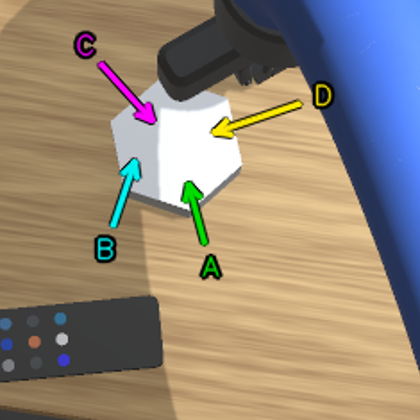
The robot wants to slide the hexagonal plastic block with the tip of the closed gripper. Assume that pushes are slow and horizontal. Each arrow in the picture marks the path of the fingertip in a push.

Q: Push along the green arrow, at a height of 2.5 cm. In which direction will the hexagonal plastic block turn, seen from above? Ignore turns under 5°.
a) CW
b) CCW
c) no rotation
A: c
